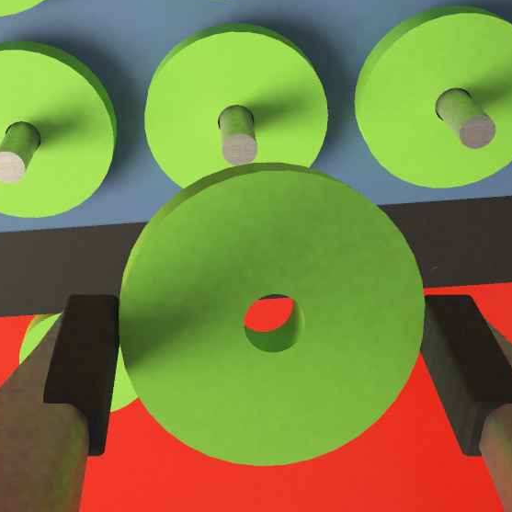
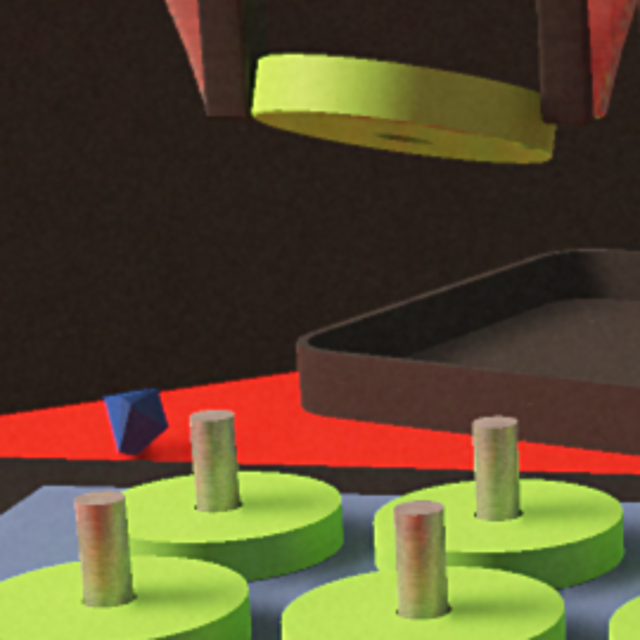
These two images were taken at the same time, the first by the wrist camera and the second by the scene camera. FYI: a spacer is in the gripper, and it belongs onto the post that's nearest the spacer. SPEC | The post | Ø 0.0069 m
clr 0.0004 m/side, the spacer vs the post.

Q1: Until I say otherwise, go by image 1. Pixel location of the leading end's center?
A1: (264, 304)
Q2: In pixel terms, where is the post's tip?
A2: (239, 150)
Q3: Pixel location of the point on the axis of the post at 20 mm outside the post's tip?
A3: (246, 197)
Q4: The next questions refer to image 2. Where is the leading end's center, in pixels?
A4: (402, 138)
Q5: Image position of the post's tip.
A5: (418, 507)
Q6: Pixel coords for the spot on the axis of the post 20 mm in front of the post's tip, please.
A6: (411, 364)
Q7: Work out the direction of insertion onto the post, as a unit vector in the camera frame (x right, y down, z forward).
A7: [0.02, 0.96, 0.29]
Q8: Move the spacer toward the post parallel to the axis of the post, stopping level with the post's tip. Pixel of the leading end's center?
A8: (421, 509)
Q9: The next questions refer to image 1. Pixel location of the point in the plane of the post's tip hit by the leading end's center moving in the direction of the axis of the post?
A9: (243, 153)
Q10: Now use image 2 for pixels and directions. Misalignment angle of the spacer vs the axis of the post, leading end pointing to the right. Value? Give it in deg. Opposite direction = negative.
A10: -10
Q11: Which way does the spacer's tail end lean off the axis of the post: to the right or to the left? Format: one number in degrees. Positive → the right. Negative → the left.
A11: 10
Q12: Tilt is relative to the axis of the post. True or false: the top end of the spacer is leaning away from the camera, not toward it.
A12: True
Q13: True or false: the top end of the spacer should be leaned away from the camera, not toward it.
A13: False
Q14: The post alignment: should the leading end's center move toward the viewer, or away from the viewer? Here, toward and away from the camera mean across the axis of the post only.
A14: away
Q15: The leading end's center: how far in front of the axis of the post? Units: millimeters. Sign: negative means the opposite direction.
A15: 0.8
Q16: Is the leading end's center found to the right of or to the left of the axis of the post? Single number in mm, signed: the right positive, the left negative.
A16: 0.4
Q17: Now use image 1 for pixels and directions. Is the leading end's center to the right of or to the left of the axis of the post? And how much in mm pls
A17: 0.5 mm right
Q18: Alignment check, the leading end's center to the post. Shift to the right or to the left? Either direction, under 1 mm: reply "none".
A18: none
